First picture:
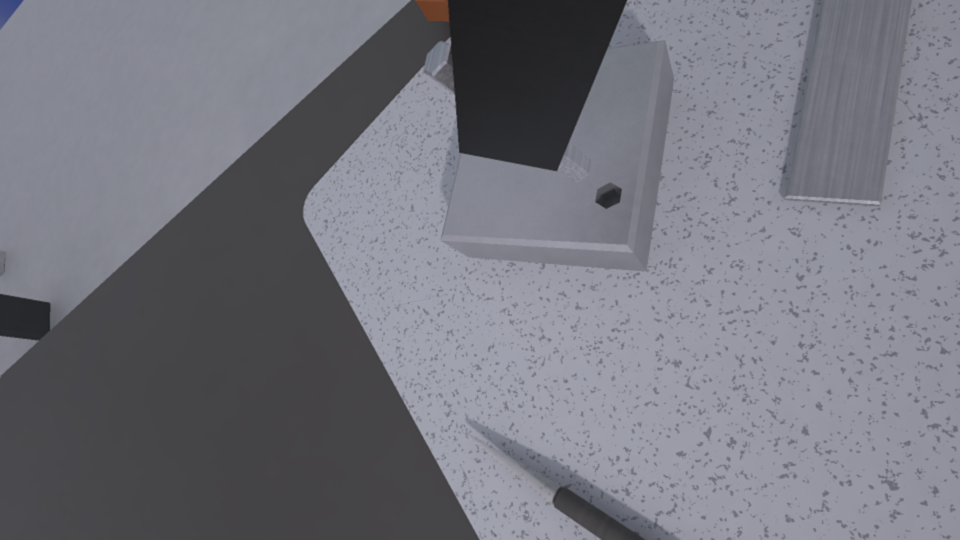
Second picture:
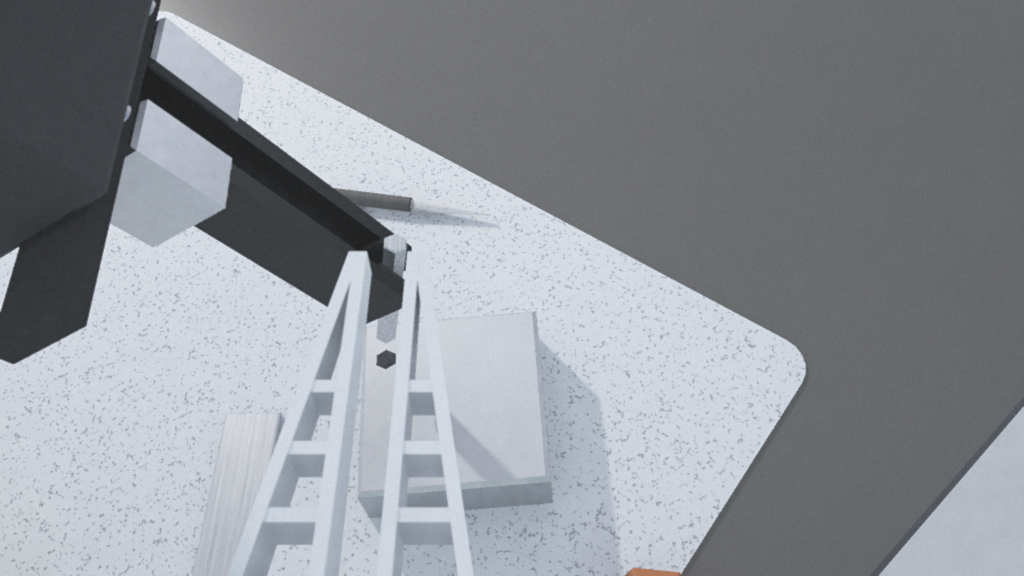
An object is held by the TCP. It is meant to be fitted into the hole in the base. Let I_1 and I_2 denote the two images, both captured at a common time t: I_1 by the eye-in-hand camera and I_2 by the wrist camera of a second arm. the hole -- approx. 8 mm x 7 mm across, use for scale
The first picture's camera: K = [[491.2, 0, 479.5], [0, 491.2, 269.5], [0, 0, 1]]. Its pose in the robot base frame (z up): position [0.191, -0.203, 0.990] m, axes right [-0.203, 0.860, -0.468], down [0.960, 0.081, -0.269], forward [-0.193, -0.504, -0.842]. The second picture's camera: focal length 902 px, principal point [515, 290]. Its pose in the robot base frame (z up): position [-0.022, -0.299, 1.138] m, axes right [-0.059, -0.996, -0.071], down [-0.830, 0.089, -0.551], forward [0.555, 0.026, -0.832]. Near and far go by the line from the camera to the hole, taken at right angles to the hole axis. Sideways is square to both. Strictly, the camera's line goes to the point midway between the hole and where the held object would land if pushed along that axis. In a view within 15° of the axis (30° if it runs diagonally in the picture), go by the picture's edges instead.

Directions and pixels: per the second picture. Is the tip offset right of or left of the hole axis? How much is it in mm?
Right, 2.9 mm
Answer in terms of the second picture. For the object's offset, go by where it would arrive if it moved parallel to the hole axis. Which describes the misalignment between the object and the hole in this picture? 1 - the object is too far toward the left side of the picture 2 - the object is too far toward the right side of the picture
2
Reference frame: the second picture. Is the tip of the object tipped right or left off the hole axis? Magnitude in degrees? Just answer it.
Left, 14°
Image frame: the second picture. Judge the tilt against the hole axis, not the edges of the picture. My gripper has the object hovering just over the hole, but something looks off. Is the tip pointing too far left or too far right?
Too far left.
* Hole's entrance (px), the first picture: [608, 195]
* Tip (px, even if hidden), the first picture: [580, 169]
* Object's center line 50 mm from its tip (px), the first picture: [437, 58]
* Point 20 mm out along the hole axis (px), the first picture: [588, 163]
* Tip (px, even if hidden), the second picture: [385, 335]
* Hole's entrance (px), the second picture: [386, 359]
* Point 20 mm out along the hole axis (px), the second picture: [374, 330]
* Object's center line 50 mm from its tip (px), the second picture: [395, 243]
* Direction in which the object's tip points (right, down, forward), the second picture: [-0.17, 0.57, 0.80]
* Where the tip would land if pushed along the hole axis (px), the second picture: [394, 358]
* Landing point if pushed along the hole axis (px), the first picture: [597, 195]
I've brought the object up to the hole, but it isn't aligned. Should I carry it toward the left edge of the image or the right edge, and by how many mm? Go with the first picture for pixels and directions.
The right edge, 3.0 mm
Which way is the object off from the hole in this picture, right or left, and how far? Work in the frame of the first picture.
Left, 3.0 mm
